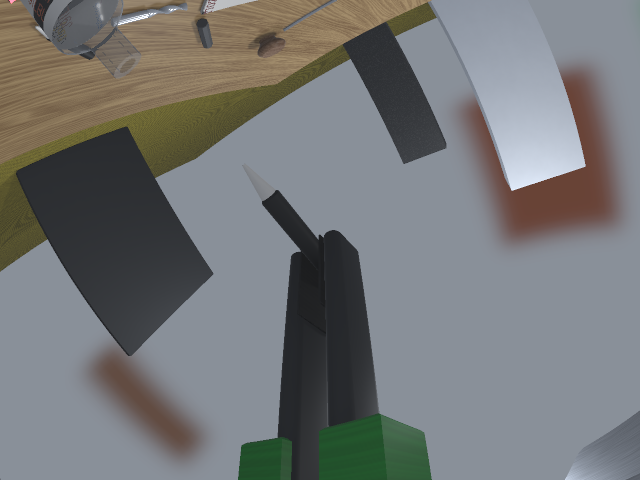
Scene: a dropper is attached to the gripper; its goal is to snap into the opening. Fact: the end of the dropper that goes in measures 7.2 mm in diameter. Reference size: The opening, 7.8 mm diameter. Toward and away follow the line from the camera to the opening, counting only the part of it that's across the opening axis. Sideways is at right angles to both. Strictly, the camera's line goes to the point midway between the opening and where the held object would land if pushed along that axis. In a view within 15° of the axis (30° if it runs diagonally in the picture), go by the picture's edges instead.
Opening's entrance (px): (127, 65)
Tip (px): (243, 164)
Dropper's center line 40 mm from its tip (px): (303, 237)
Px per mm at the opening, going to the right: 2.6
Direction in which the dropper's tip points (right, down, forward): [-0.58, -0.72, -0.38]
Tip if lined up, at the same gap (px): (229, 177)
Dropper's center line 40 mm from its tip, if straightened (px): (307, 234)
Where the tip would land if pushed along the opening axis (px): (143, 54)

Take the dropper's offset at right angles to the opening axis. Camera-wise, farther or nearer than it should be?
Farther

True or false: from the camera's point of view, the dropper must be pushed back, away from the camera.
False

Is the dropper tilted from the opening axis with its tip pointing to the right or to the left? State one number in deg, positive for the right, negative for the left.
3
